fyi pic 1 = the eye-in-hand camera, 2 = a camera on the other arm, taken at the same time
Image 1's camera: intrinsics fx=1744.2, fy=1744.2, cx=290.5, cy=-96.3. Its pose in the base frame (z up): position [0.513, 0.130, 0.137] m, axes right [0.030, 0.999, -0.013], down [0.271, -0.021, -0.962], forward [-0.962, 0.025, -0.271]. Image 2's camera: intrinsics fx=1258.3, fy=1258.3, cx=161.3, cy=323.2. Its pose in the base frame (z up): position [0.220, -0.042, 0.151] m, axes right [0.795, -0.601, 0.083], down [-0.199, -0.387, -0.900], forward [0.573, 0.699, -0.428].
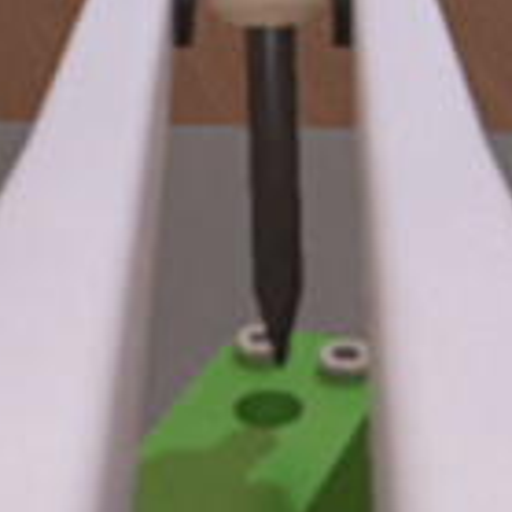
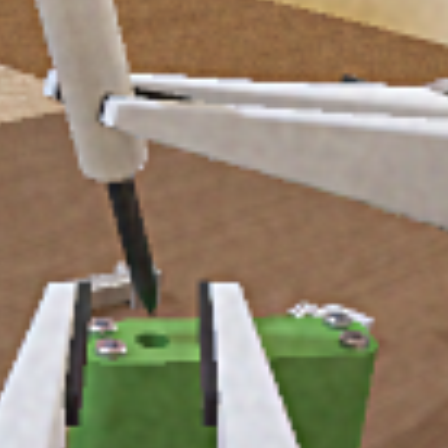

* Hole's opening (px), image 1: (268, 408)
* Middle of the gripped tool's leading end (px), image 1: (280, 367)
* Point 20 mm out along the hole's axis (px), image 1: (265, 224)
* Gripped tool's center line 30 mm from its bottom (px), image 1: (271, 61)
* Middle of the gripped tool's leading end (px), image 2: (152, 315)
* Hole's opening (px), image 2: (152, 340)
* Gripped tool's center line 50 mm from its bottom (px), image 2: (96, 89)
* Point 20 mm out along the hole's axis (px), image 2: (161, 246)
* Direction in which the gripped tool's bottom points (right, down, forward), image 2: [0.19, 0.77, 0.60]
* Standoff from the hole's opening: 5 mm
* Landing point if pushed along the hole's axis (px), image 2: (150, 337)
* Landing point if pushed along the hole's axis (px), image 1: (281, 410)
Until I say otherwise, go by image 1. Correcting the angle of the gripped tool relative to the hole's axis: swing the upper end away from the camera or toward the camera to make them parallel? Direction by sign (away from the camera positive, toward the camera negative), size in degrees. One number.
-20
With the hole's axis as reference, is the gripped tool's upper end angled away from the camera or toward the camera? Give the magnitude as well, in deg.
Away, 20°
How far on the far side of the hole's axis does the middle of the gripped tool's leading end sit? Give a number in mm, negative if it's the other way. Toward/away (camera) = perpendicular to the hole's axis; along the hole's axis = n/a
0
